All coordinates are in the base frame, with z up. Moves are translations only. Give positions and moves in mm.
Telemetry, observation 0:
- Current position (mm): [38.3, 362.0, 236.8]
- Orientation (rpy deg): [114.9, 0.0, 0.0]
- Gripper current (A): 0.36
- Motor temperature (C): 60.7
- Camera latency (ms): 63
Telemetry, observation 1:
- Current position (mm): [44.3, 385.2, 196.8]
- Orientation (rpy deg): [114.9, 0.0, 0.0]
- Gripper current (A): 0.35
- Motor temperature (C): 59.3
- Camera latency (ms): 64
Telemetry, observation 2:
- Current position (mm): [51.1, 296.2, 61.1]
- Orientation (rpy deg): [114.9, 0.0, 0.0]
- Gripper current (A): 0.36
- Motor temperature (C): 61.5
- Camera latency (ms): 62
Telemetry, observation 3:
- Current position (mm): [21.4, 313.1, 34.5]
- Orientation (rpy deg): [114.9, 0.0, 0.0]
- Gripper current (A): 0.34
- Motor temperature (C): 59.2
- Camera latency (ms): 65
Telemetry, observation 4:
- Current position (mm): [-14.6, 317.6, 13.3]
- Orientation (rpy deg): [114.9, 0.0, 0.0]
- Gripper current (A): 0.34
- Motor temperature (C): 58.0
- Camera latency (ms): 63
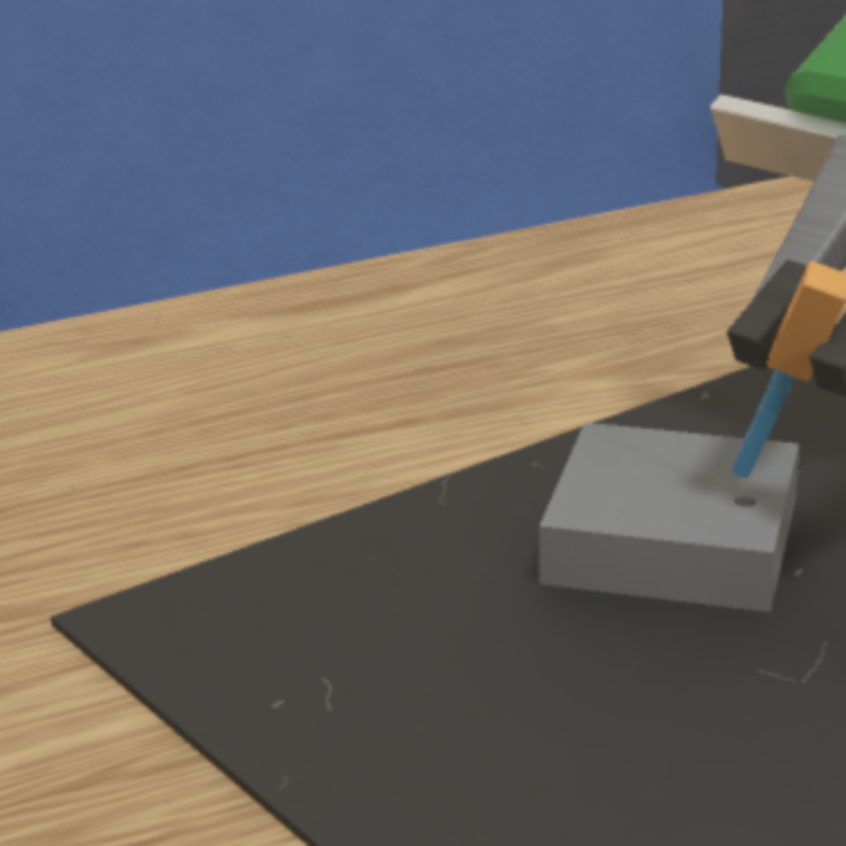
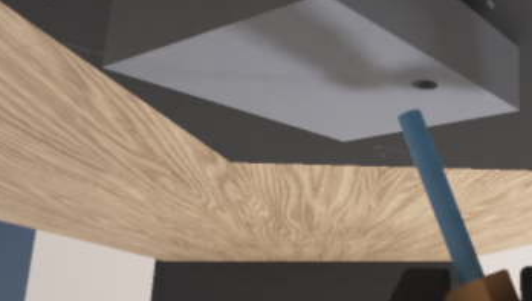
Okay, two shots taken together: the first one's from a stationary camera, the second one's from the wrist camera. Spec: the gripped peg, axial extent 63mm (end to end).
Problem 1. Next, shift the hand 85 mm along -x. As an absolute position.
[-99.6, 317.6, 13.3]

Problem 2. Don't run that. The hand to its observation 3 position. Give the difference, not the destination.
[36.0, -4.5, 21.2]
